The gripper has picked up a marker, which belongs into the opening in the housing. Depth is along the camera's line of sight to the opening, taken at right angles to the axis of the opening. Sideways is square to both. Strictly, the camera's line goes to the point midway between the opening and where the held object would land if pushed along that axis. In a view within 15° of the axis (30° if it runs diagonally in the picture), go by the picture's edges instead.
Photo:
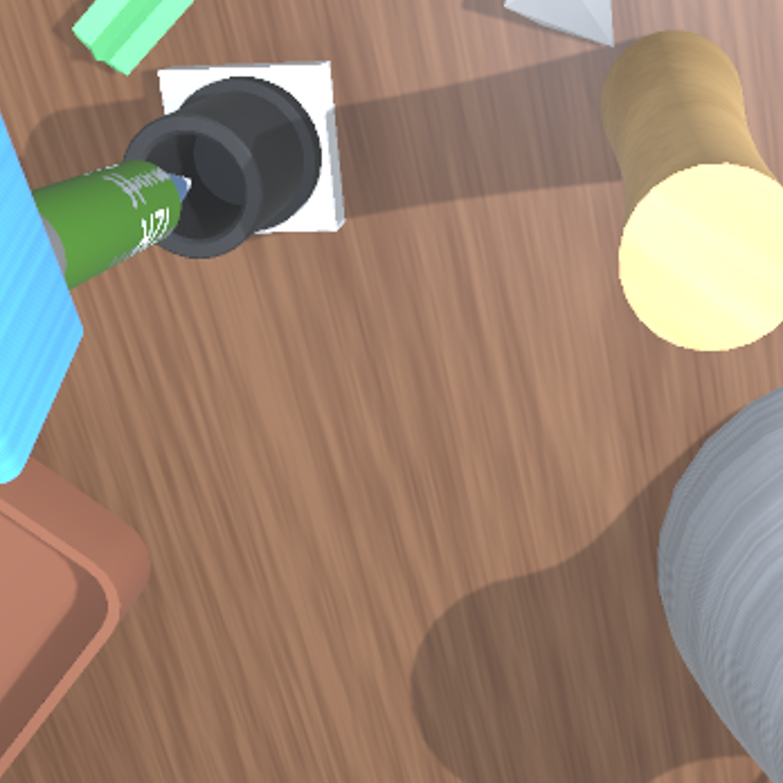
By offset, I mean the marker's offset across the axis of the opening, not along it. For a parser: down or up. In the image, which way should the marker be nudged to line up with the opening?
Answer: down
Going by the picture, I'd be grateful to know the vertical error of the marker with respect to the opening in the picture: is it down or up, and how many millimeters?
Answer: Up, 1 mm
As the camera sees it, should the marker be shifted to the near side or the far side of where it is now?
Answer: the far side
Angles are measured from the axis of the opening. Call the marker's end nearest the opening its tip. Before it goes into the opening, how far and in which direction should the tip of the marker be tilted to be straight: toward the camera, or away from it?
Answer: 4° toward the camera
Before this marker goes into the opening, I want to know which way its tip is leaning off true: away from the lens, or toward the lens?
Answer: Away from the lens
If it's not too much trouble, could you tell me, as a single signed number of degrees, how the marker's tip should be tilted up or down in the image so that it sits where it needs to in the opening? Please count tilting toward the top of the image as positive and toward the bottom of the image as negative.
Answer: +2°
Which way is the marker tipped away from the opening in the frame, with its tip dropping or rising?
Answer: dropping
